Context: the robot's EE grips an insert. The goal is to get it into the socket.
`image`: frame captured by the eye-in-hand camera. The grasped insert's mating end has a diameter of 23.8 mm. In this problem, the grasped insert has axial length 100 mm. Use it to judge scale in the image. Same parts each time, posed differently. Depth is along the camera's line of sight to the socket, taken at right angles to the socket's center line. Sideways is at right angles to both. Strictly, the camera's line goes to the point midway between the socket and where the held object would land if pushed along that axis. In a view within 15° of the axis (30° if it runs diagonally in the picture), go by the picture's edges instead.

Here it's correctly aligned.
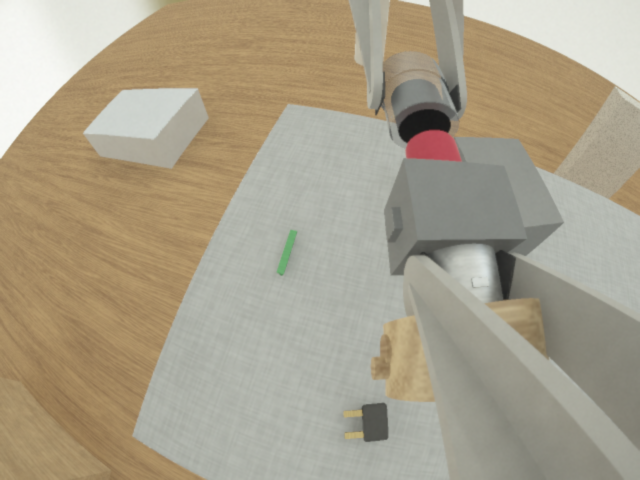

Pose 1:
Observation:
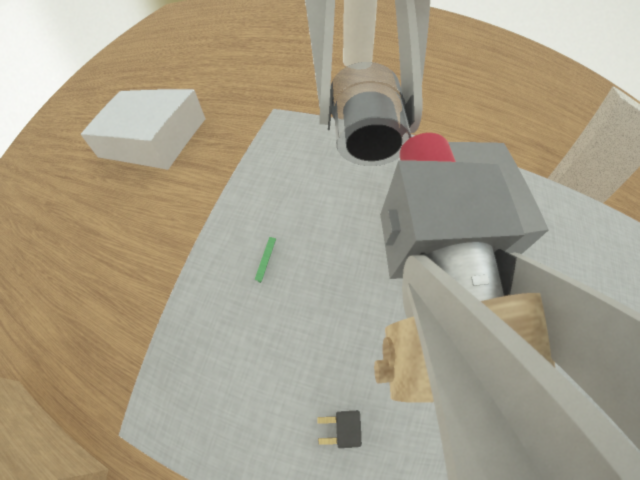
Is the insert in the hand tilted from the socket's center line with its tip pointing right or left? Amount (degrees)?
left, 3°

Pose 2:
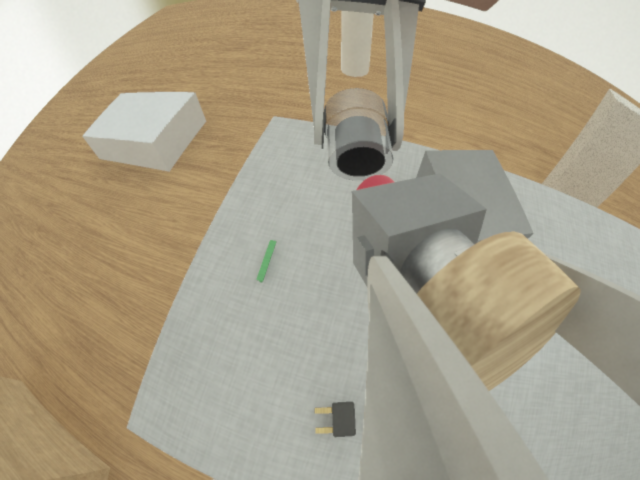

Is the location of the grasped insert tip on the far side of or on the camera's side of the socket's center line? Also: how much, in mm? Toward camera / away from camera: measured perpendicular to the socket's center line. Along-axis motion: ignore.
far side, 1.9 mm

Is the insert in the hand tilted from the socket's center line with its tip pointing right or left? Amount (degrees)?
left, 22°

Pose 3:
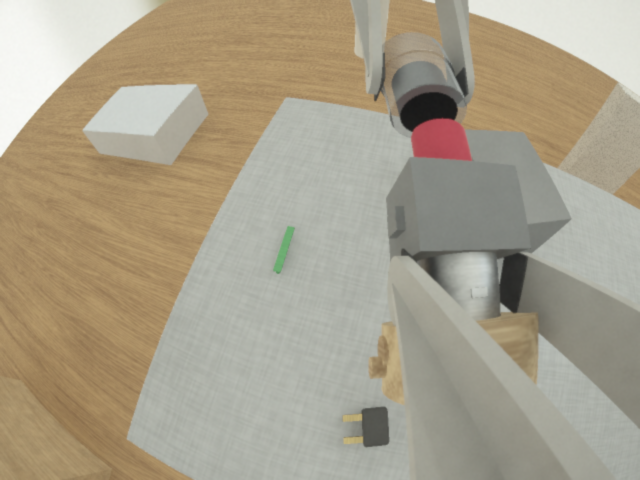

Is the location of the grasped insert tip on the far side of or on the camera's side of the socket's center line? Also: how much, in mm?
far side, 3.8 mm

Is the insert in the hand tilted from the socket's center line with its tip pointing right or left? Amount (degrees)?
right, 5°

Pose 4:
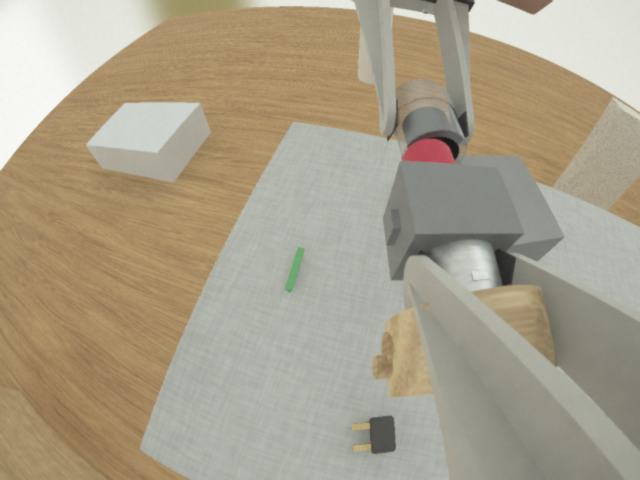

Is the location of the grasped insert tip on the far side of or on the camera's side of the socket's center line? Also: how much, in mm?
camera's side, 8.5 mm

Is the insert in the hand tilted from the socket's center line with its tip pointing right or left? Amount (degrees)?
left, 2°
